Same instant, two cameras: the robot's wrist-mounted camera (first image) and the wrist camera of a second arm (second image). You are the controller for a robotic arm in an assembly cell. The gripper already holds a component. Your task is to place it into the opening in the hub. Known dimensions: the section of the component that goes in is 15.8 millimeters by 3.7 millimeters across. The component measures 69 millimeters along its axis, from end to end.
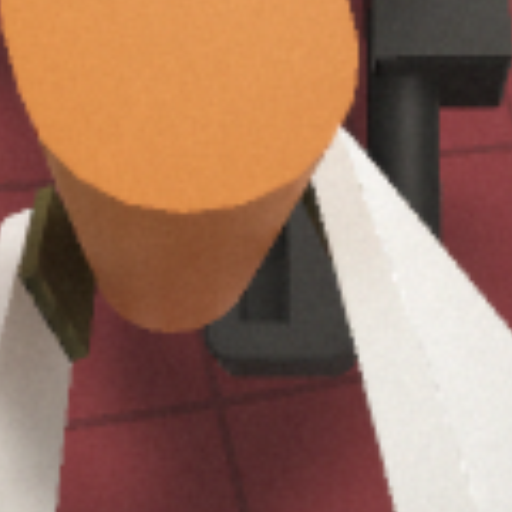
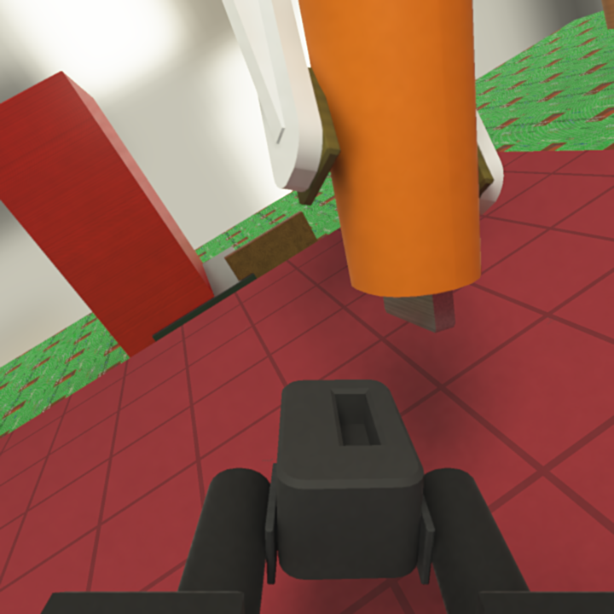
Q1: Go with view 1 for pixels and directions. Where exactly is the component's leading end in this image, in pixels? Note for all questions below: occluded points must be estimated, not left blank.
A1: x=166, y=252
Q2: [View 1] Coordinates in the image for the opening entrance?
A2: x=262, y=256
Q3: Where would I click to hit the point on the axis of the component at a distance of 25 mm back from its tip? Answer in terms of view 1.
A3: x=169, y=196
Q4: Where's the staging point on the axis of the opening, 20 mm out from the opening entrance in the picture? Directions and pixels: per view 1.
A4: x=250, y=217
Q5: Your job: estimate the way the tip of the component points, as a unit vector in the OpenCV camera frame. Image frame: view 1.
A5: [0.02, 0.44, 0.90]
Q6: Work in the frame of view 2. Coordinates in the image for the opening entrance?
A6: x=355, y=413
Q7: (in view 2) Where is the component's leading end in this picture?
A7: x=417, y=319
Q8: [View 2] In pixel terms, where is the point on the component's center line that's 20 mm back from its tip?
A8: x=404, y=201
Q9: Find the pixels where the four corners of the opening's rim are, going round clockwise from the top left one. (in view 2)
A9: x=334, y=390, x=365, y=389, x=381, y=442, x=343, y=442
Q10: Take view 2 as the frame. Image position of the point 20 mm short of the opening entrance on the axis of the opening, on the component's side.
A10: x=358, y=302
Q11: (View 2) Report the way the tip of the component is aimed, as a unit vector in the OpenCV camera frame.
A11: [0.17, 0.95, 0.26]
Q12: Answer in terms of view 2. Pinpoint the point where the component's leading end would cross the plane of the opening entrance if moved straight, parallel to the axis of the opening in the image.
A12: x=412, y=403
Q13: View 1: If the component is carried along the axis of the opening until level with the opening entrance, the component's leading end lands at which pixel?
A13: x=184, y=280
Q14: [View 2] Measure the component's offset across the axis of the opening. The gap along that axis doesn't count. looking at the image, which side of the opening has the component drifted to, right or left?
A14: right
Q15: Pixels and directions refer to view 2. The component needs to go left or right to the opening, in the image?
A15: Left
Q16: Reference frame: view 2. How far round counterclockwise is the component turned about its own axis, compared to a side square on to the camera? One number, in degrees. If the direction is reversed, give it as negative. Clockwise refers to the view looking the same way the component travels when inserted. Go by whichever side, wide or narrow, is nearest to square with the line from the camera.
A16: 31
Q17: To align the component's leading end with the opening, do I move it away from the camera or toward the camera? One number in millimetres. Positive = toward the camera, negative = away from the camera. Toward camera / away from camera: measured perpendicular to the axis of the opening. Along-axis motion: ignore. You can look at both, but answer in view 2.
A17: 5.4
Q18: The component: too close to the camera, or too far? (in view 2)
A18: Too far
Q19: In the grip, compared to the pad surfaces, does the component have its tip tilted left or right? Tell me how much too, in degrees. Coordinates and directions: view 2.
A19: right, 17 degrees
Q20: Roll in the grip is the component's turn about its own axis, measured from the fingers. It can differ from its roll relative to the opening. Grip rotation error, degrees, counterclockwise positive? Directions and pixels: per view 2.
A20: -2°
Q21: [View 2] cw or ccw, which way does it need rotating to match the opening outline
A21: cw
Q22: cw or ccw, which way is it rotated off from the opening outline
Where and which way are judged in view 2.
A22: ccw
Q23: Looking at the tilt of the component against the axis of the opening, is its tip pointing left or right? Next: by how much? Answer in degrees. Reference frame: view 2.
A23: right, 9 degrees
